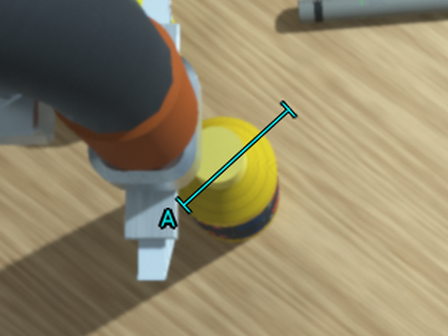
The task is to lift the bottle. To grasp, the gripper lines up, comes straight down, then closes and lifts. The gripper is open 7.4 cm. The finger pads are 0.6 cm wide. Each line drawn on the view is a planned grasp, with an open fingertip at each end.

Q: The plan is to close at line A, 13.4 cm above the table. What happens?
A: It's held firmly, and lifts cleanly.
